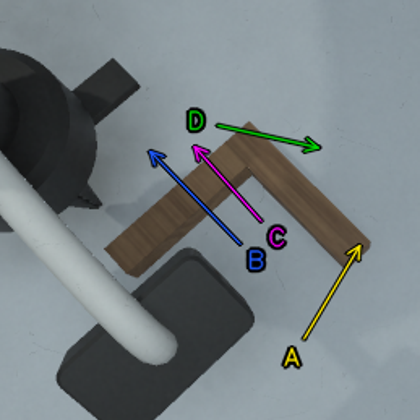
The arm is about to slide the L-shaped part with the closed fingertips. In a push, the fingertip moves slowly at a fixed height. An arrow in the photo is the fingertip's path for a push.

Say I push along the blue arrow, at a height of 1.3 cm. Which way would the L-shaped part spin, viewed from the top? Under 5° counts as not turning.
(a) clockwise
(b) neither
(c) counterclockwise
a
